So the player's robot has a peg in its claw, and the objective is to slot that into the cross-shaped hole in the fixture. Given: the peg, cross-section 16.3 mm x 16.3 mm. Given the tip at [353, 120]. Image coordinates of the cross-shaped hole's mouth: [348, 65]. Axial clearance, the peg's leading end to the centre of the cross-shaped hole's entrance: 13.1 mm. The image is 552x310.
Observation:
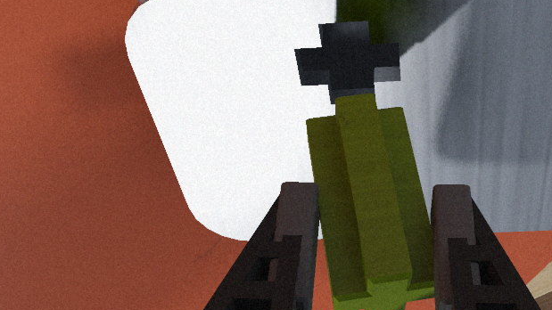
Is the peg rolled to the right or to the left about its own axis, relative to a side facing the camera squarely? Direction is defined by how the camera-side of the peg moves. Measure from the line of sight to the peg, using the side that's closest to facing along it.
Right
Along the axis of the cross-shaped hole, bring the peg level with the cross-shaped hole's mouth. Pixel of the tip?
[355, 71]
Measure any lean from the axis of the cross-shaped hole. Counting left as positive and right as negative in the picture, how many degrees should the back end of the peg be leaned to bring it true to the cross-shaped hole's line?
11.5°
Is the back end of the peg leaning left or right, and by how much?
Right, 11.5°
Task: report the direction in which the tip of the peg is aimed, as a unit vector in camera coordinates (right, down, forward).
[-0.17, -0.86, 0.48]
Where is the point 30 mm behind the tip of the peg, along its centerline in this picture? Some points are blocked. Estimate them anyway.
[385, 285]
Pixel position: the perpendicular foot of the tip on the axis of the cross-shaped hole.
[345, 113]
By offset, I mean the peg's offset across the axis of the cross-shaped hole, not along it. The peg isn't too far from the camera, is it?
Yes, it is.
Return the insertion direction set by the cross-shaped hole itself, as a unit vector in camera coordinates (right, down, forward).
[0.02, -0.73, 0.69]
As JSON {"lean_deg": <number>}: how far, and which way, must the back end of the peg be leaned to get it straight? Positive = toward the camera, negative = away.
{"lean_deg": 13.5}
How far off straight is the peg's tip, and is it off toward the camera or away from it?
13.5°, toward the camera
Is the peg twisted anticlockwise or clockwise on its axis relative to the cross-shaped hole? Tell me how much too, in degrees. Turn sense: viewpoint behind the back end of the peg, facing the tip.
Clockwise, 4.9°
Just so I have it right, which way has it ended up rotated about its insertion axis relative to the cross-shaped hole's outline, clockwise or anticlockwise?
Clockwise
